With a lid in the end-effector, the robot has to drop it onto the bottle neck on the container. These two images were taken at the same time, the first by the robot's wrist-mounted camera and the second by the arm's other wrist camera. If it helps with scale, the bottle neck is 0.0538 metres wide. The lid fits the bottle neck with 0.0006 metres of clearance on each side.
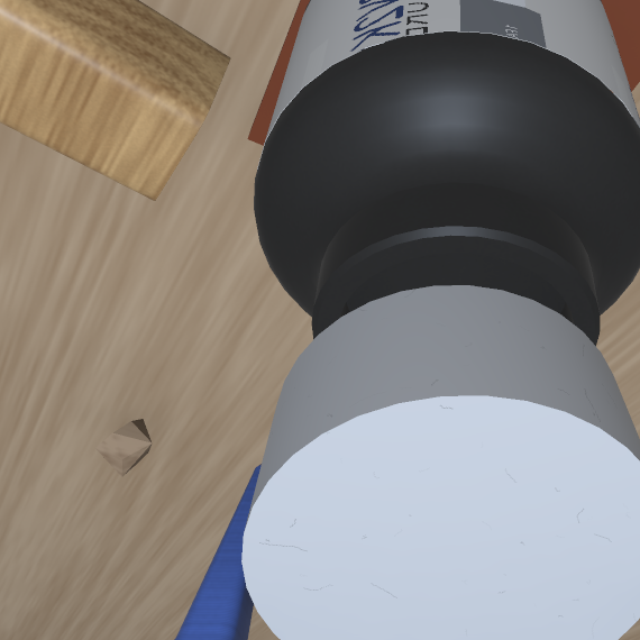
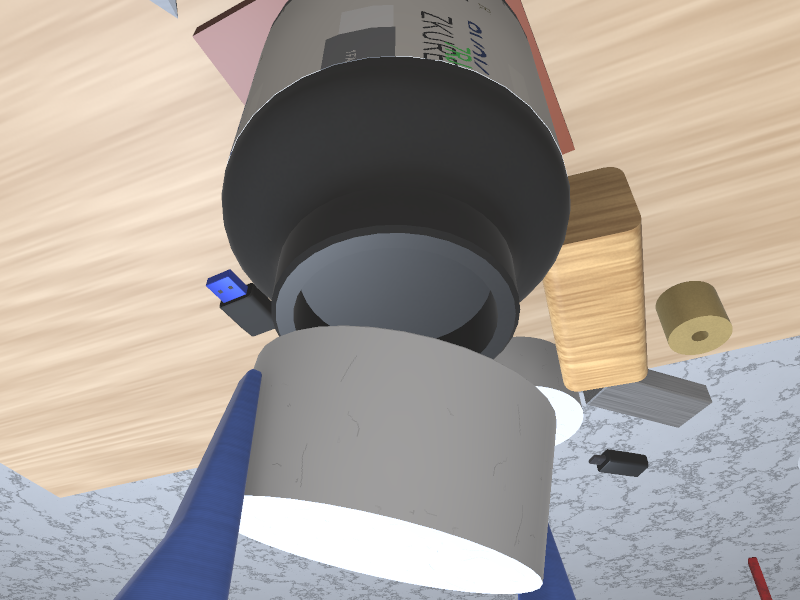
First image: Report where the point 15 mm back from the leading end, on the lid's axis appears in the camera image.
(454, 499)
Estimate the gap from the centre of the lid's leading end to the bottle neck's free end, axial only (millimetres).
21 mm
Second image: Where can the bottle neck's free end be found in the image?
(395, 323)
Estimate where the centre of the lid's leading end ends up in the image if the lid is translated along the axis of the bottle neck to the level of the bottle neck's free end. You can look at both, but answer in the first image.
(450, 345)
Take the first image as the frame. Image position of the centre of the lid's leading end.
(449, 436)
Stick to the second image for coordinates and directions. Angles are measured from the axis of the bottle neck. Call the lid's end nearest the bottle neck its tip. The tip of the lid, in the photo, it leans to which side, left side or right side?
right
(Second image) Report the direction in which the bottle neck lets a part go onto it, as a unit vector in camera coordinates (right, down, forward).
[0.00, -0.73, 0.68]
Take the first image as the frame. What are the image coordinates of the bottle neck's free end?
(456, 341)
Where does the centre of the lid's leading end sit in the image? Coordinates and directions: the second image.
(403, 401)
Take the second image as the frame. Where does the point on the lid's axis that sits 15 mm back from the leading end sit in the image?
(386, 476)
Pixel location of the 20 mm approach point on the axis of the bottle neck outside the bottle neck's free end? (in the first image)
(456, 430)
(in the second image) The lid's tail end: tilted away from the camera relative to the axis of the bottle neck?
yes
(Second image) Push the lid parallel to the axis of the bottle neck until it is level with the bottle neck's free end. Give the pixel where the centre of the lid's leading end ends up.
(402, 322)
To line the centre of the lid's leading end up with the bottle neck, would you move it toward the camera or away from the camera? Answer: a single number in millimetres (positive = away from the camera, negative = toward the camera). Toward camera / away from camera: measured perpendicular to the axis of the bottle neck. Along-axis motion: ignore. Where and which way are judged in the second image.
0
